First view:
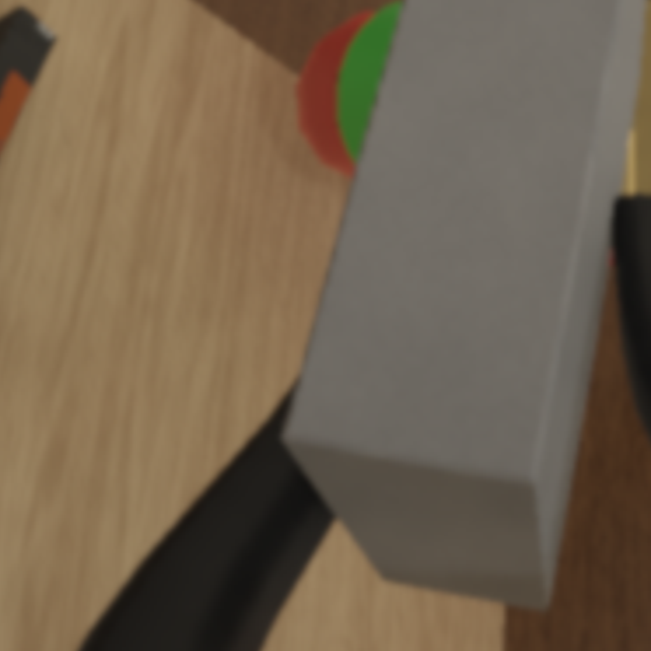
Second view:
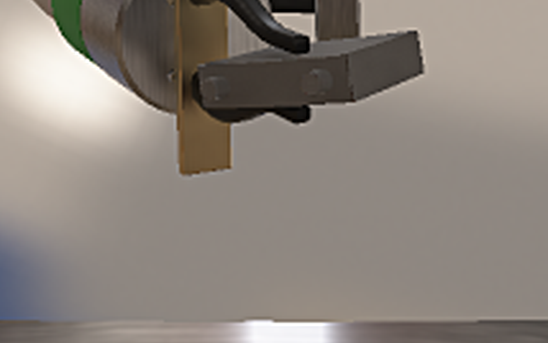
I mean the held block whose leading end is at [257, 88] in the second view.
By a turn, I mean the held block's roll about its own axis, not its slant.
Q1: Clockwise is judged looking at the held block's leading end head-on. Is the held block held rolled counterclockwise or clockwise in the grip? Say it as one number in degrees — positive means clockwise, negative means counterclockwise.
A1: -11
